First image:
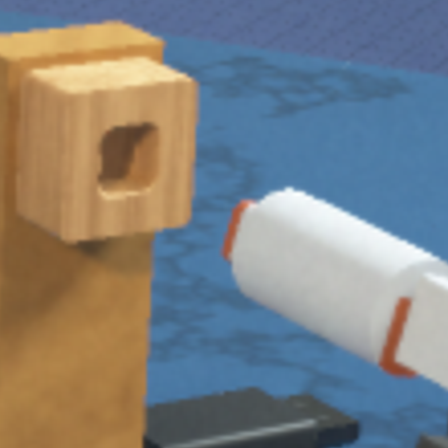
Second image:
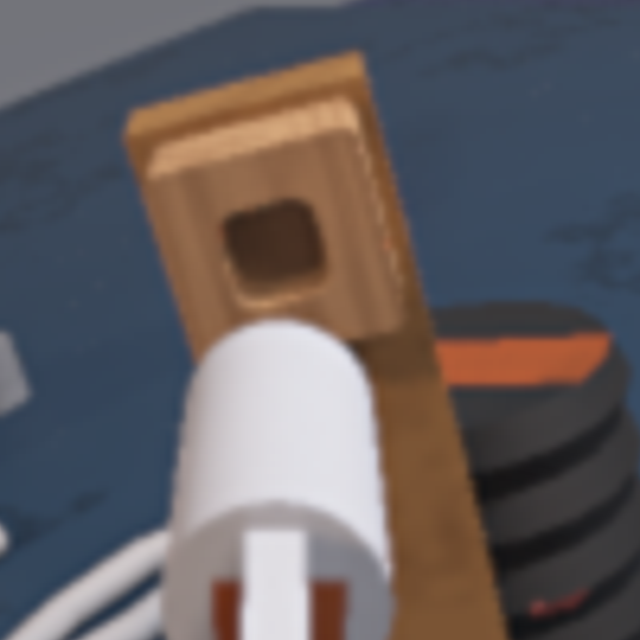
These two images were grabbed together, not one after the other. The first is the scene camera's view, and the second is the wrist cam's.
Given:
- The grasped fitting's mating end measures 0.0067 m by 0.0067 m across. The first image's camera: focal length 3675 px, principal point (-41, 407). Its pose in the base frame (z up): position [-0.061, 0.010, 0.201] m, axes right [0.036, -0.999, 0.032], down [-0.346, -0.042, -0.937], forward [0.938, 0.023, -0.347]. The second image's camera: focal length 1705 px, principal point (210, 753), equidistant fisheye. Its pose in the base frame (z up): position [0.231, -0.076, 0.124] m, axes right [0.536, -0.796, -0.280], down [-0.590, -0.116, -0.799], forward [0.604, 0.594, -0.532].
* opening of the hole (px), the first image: (129, 160)
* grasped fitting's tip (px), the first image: (251, 232)
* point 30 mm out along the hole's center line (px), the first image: (280, 235)
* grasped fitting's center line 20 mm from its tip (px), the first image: (360, 288)
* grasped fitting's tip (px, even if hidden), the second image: (279, 383)
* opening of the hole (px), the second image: (275, 253)
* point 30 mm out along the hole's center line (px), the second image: (273, 397)
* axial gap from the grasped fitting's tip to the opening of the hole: 24.6 mm
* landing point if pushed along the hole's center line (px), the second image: (280, 268)
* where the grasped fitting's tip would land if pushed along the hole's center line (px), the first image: (129, 171)
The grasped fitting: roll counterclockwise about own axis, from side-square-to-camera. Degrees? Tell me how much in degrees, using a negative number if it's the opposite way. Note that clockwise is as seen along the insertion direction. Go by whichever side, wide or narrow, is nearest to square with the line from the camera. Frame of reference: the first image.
+14
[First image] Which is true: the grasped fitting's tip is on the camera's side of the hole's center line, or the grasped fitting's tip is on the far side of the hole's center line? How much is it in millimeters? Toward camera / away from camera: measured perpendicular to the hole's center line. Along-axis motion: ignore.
0.7 mm to the far side
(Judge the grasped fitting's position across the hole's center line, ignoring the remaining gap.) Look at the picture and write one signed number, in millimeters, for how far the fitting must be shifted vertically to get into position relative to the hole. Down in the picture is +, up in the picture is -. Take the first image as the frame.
-1.2 mm
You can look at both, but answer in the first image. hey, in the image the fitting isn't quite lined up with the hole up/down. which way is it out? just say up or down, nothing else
down
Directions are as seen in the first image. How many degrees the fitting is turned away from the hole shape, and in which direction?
15° clockwise
